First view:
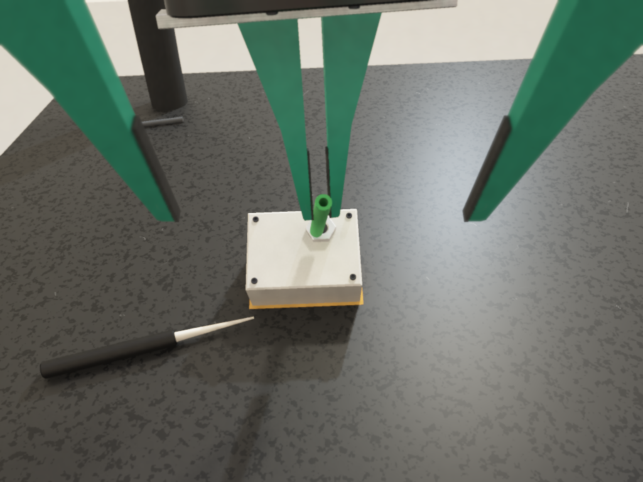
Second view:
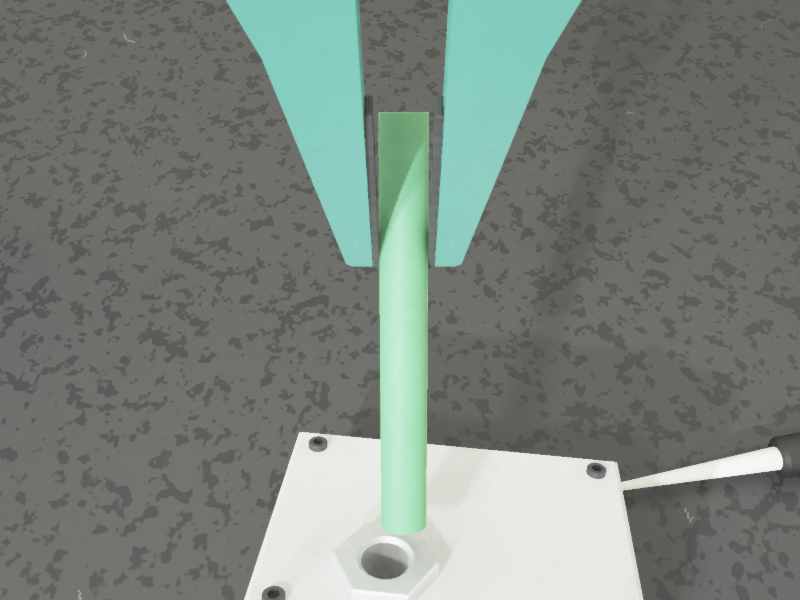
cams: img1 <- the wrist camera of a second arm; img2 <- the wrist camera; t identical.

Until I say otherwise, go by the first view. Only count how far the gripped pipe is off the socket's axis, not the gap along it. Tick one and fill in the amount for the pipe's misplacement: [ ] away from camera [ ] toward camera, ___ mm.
Toward camera, 5 mm
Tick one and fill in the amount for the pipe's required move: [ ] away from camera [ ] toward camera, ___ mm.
Away from camera, 5 mm
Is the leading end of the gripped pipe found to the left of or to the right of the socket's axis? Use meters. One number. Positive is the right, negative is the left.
-0.003
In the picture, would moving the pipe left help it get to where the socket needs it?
No
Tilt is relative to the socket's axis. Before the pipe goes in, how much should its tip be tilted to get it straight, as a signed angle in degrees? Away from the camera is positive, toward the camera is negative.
-16.0°
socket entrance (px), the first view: x=320, y=227
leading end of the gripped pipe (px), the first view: x=316, y=230
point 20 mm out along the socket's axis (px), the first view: x=319, y=212
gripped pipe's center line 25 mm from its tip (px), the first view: x=318, y=223
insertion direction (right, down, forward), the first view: [0.02, 0.43, 0.90]
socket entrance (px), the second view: x=385, y=557
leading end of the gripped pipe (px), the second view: x=403, y=523
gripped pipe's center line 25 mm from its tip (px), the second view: x=403, y=398
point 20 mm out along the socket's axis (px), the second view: x=389, y=474
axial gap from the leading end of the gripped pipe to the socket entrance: 0.004 m
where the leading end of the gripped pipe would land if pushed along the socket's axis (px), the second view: x=402, y=540
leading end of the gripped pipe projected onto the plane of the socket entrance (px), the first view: x=316, y=233
